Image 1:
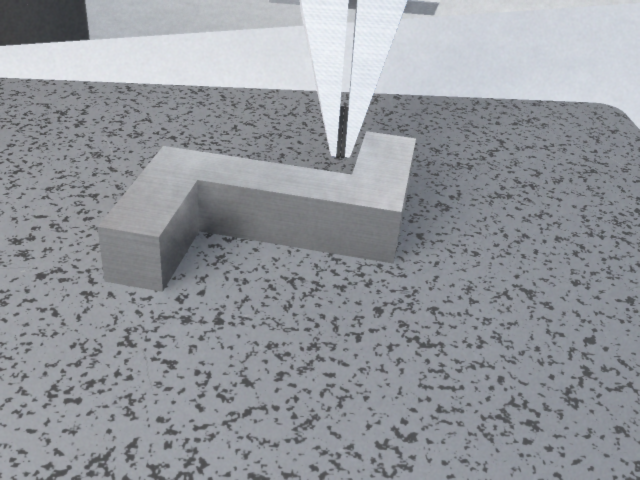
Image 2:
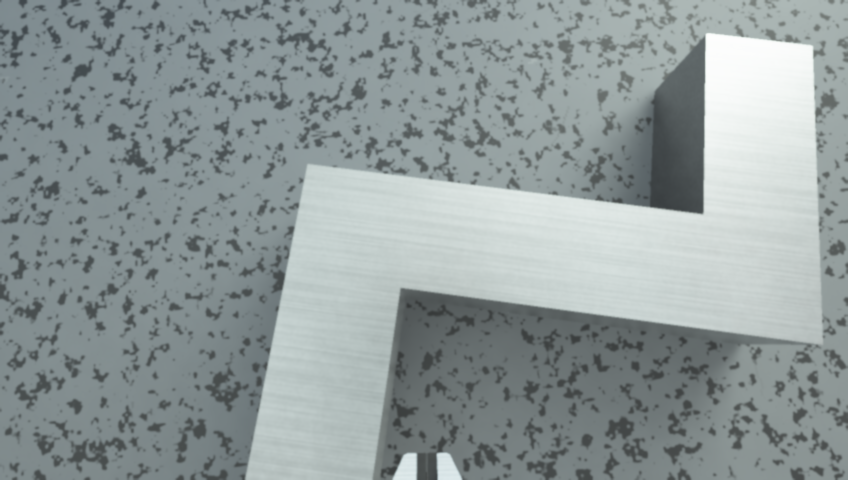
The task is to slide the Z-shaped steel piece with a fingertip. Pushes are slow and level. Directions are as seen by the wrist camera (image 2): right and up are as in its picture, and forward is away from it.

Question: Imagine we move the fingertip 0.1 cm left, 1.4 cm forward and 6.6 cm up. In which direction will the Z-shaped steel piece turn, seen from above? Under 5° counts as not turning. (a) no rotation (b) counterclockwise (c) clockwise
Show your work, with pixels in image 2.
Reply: The push goes from (426, 461) to (422, 202).
In image 2, it goes mostly up.
The center of mass is at (539, 260).
The push's line passes left of the center of mass.
Pushing up, left of the center of mass, turns it clockwise.
Answer: c
